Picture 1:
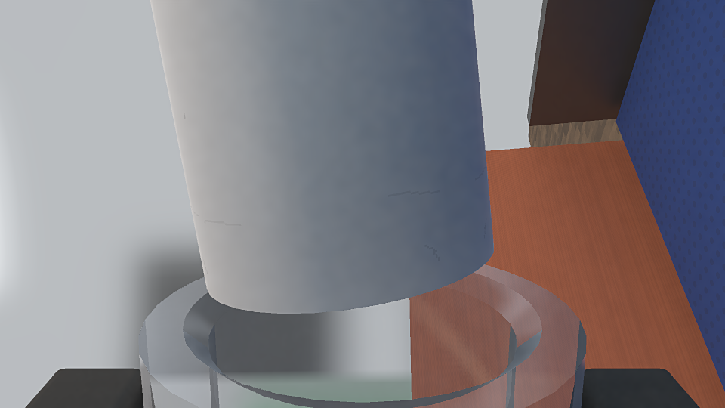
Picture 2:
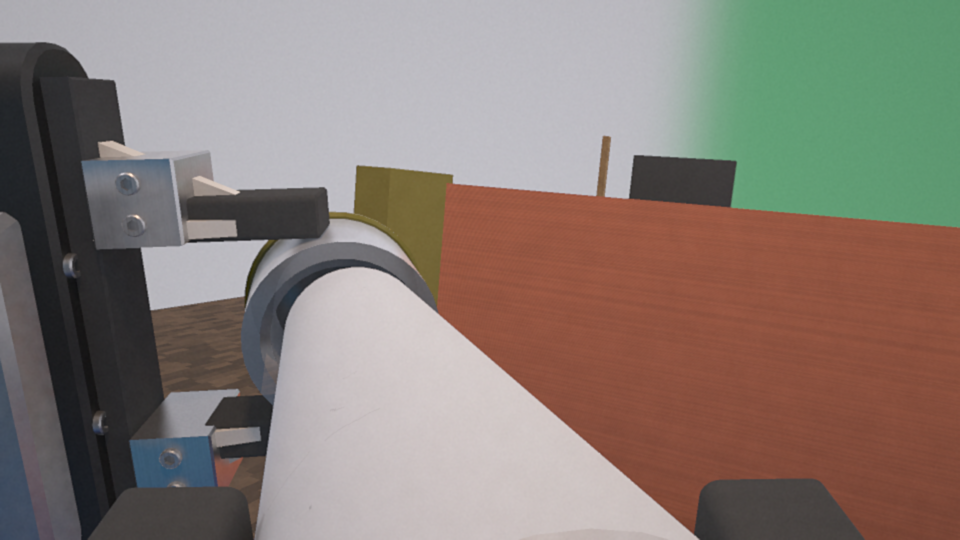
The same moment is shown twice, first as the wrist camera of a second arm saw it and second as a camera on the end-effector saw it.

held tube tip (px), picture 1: (350,256)
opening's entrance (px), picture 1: (362,304)
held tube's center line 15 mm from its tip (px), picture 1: (329,107)
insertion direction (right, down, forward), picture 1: [0.00, 0.98, 0.18]
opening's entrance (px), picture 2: (344,337)
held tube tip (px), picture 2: (357,337)
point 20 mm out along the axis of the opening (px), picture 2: (351,374)
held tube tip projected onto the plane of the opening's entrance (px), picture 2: (355,330)
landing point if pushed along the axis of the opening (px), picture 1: (350,296)

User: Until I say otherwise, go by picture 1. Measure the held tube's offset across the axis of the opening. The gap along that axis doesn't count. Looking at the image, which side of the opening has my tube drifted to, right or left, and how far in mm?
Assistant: Left, 1.2 mm

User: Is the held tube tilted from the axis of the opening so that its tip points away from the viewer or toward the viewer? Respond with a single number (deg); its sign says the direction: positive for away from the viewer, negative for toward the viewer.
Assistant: 0

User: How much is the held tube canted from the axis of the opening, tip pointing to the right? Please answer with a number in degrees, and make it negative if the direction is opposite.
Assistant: +8

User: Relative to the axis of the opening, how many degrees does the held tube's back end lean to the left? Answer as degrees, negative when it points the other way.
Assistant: +8

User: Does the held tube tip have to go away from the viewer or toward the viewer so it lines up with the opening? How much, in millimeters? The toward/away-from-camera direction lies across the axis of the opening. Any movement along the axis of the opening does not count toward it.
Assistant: 2.4 mm toward

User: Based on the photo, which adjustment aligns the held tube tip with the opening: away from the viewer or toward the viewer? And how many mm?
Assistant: 2.4 mm toward

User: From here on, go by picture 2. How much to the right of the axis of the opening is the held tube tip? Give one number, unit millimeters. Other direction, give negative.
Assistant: +2.5

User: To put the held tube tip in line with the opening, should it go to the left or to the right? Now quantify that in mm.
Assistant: 2.5 mm left
